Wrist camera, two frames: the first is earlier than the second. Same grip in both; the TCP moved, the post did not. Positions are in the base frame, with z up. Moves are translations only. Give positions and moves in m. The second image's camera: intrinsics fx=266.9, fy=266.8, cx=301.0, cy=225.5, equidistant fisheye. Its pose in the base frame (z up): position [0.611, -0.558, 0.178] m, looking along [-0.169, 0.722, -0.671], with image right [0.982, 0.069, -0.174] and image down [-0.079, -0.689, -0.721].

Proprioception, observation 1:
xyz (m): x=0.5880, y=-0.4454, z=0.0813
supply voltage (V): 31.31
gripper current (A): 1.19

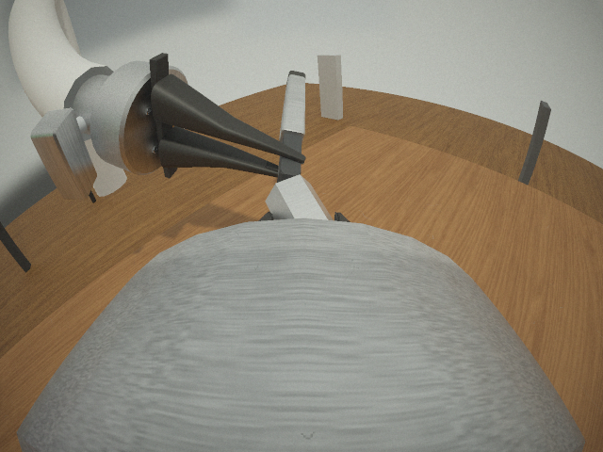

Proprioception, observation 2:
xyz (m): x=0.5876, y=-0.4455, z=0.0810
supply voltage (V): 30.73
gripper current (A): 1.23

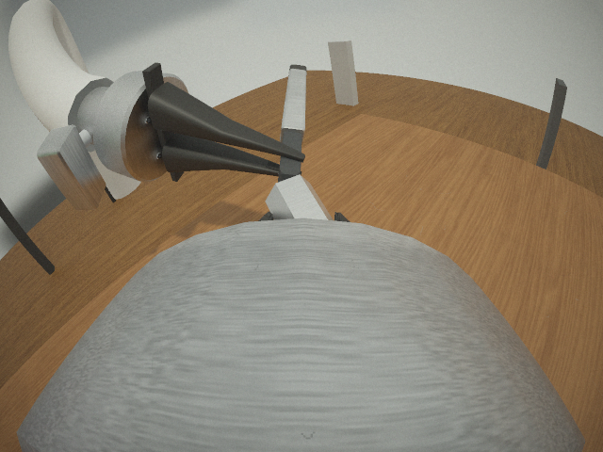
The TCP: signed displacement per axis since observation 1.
x=-0.0004, y=-0.0001, z=-0.0003
